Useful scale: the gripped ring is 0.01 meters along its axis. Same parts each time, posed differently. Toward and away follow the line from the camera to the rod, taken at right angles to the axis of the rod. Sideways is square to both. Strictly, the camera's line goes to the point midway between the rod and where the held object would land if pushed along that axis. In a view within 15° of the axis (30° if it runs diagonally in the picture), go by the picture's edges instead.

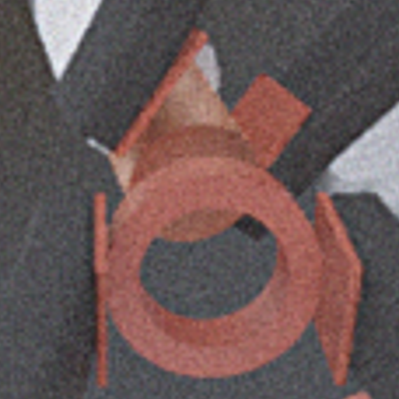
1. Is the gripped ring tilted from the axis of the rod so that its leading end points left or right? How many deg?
right, 2.9°
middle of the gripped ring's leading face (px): (206, 254)
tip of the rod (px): (193, 184)

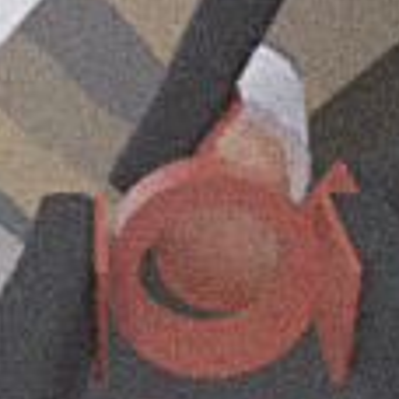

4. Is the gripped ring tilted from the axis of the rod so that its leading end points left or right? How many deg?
left, 9.3°
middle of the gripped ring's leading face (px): (206, 254)
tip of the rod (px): (222, 250)
